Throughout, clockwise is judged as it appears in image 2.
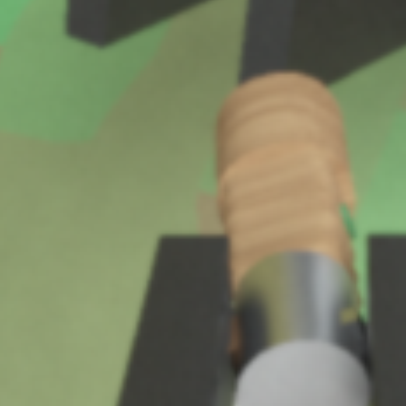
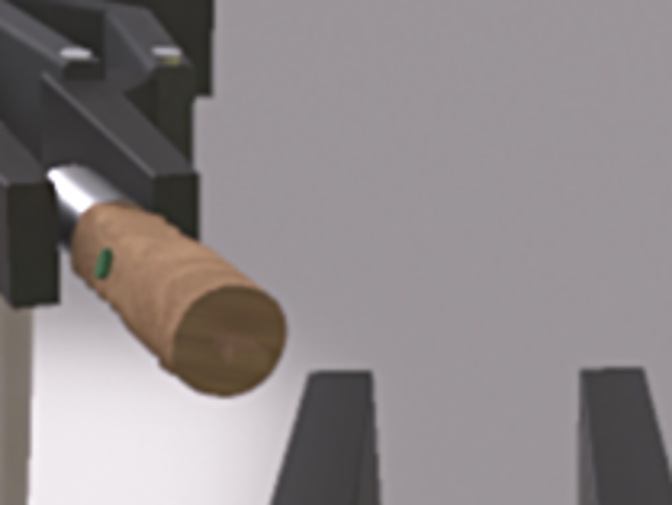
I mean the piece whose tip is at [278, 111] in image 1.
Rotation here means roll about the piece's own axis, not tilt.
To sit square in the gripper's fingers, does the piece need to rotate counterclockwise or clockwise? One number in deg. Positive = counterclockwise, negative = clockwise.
17
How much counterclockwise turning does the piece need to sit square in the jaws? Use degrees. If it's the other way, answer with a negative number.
17
